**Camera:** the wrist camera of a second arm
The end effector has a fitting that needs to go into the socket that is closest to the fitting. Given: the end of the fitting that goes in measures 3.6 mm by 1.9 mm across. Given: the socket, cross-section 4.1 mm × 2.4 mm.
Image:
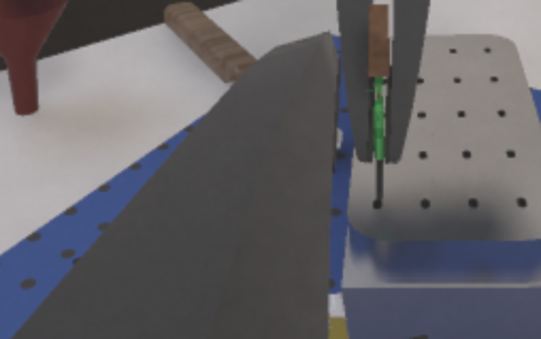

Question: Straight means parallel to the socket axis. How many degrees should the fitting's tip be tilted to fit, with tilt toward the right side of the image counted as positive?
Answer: 3°
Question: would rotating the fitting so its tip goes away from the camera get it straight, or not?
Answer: yes
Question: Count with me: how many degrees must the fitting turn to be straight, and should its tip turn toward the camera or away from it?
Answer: 17 degrees, away from the camera.
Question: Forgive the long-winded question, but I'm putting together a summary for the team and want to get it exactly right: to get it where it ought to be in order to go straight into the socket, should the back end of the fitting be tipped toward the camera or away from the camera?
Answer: Toward
